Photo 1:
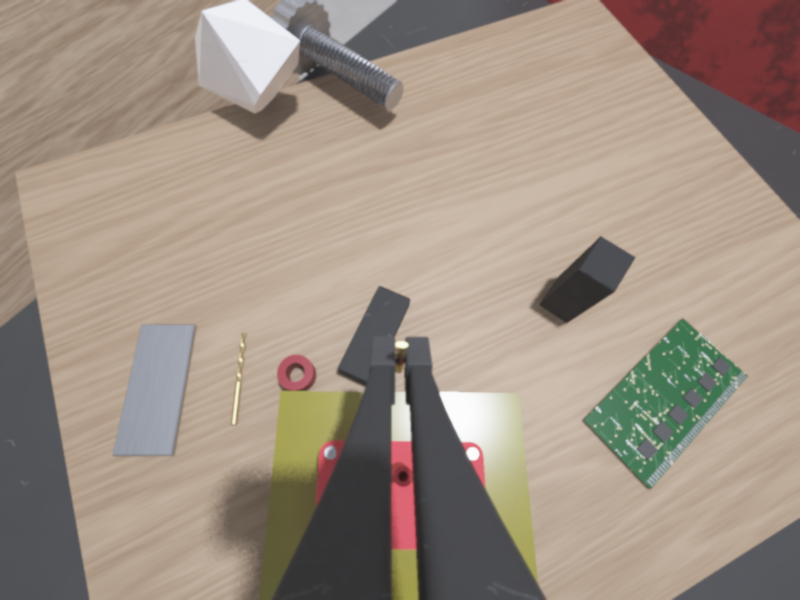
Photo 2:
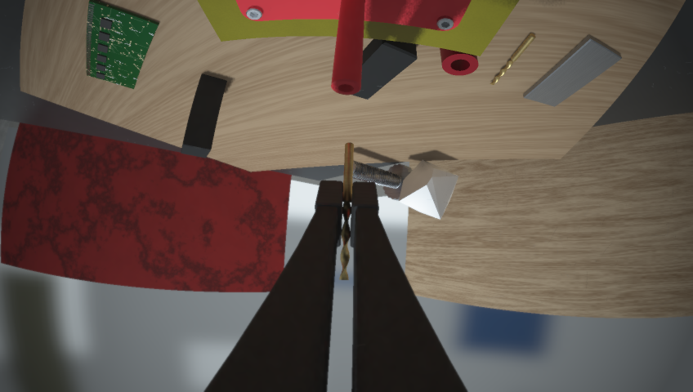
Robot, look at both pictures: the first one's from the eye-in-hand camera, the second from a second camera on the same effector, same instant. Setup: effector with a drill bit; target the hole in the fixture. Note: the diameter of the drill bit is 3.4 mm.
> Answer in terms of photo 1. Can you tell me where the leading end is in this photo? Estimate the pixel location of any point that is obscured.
(398, 369)
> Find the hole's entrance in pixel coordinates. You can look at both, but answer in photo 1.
(403, 476)
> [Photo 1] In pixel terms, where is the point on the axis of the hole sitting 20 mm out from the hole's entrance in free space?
(406, 480)
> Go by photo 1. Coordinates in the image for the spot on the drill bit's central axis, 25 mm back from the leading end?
(399, 359)
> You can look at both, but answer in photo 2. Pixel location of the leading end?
(349, 143)
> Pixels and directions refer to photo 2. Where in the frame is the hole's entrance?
(345, 88)
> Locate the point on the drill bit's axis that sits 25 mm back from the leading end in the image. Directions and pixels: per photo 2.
(346, 207)
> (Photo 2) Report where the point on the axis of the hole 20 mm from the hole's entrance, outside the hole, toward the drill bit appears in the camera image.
(340, 164)
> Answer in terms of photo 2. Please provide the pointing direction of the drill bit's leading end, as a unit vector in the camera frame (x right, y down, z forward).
[0.04, -0.98, 0.19]
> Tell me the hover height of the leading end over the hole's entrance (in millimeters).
0.2 mm
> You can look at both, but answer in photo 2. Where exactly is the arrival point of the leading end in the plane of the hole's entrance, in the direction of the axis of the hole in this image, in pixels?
(349, 143)
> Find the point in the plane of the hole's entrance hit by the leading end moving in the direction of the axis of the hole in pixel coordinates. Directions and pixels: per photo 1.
(398, 369)
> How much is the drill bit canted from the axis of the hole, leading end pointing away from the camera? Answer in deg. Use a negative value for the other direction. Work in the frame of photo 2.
+2
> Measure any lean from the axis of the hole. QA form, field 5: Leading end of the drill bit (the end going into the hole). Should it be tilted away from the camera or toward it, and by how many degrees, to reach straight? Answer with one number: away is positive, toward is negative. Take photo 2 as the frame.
-2°
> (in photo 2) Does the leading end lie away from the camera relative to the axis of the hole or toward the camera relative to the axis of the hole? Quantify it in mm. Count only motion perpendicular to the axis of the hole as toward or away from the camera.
away, 40.3 mm
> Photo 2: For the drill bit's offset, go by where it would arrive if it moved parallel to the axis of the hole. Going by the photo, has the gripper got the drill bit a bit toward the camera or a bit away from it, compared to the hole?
A bit away from the camera, 40.3 mm.
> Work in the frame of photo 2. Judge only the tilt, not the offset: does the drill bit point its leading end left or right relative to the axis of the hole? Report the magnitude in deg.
left, 1 degree
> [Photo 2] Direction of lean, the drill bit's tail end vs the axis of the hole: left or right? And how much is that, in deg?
right, 1 degree
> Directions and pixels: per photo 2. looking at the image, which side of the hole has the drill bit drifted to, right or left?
right
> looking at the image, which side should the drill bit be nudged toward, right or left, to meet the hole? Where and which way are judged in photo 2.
left
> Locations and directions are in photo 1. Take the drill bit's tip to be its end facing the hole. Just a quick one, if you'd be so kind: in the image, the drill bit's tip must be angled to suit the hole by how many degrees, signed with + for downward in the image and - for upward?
+2°
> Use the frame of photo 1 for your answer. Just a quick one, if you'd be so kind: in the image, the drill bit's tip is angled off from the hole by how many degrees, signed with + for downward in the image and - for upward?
-2°
